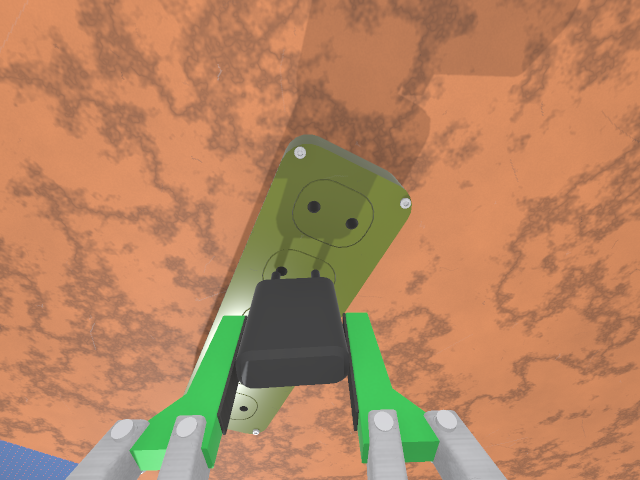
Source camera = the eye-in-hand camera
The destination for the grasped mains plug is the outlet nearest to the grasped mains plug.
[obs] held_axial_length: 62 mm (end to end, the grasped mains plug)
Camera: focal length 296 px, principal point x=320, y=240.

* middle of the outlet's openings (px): x=299, y=277
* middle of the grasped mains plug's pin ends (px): x=295, y=273
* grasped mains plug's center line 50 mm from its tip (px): x=294, y=344
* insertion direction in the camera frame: [-0.02, -0.47, 0.88]
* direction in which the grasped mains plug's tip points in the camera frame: [-0.06, -0.36, 0.93]
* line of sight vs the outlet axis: 35.6°
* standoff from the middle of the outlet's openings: 0.18 cm
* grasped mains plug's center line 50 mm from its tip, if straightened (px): x=288, y=358
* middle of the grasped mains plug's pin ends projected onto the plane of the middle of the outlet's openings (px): x=295, y=271
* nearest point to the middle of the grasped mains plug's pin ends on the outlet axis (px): x=299, y=280
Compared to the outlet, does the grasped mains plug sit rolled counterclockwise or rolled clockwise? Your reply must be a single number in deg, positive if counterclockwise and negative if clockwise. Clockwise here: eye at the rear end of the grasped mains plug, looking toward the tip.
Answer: 26.5
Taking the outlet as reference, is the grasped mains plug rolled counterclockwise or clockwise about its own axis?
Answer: counterclockwise
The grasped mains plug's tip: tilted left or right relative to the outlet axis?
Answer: left
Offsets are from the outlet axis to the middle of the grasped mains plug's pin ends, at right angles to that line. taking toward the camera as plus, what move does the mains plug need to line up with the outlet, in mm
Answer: -3.6 mm
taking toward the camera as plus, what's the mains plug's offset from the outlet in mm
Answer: +3.6 mm
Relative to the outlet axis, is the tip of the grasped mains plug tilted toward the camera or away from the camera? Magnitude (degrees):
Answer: away, 7.3°
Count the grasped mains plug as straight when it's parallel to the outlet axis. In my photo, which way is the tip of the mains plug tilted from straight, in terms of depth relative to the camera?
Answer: Away from the camera
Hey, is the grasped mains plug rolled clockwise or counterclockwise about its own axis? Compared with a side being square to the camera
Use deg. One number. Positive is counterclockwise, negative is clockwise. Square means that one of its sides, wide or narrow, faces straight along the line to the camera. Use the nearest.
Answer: 4.0
